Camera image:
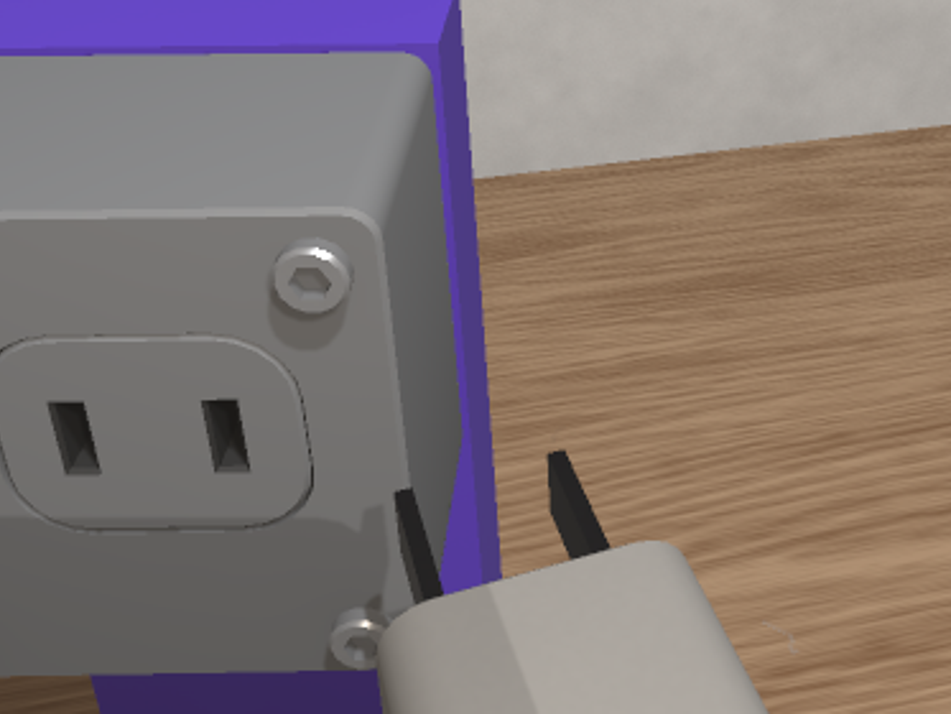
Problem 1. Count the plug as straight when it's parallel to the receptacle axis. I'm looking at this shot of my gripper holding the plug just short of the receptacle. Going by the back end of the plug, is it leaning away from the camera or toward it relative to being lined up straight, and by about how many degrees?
Toward the camera, 7°

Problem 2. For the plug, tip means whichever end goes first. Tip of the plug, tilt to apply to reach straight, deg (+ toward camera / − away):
7°

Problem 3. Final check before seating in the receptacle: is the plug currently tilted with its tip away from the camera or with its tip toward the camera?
It is tilted with its tip 7° away from the camera.

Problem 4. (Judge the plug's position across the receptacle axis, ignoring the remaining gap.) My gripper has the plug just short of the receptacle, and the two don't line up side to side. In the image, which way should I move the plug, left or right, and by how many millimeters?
Left, 28 mm

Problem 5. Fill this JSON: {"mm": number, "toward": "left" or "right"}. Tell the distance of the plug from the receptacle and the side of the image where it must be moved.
{"mm": 28, "toward": "left"}

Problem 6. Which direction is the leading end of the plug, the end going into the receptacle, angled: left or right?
left

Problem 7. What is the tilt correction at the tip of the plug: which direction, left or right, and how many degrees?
Right, 18°

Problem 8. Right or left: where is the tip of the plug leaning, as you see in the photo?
left
